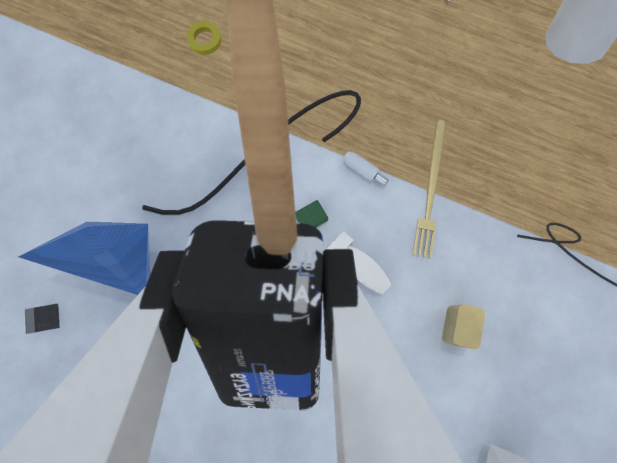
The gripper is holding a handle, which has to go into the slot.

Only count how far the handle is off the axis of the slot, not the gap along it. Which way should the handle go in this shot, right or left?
It should go left.
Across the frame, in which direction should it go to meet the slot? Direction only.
left
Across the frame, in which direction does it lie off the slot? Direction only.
right
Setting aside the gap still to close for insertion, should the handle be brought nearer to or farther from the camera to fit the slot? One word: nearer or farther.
nearer
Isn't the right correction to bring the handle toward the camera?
Yes
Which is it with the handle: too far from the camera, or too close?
Too far from the camera, 1.3 mm.
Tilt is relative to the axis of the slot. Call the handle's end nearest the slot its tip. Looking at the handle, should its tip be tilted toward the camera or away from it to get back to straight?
away
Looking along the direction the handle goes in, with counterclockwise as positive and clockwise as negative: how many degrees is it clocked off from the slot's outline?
-5°
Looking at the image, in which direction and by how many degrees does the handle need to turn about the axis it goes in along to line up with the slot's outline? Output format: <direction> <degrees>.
counterclockwise 5
